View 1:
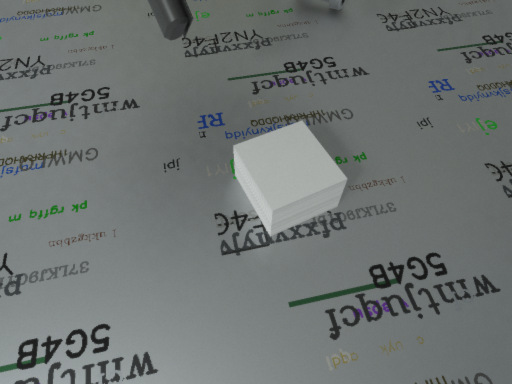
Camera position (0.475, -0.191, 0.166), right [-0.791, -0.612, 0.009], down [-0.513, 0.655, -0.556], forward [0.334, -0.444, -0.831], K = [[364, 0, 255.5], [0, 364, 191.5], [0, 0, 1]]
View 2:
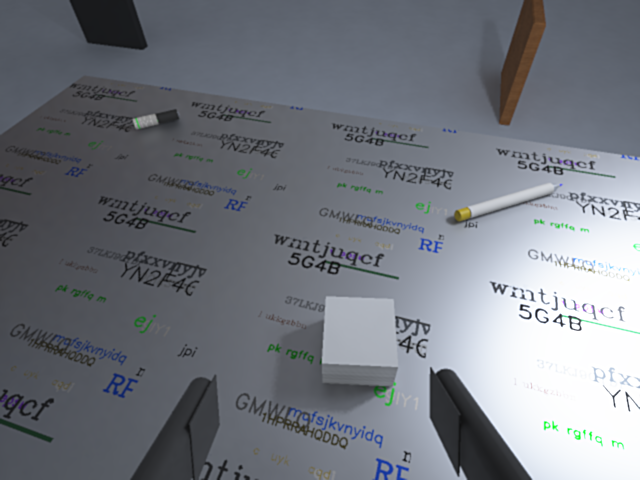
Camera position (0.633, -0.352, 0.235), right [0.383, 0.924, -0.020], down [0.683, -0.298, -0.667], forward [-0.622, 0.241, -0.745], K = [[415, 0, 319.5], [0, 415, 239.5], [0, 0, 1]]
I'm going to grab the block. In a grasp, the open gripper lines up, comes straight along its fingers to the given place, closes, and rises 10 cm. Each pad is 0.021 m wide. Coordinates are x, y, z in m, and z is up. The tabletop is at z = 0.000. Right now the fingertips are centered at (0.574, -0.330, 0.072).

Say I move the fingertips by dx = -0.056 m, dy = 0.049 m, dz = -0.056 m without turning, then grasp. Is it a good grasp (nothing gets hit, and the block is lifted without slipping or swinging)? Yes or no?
Yes

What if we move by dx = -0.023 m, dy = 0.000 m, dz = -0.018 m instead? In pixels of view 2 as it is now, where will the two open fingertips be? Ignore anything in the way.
(214, 369) and (395, 363)

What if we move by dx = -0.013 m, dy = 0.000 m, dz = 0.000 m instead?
(211, 371) and (412, 364)
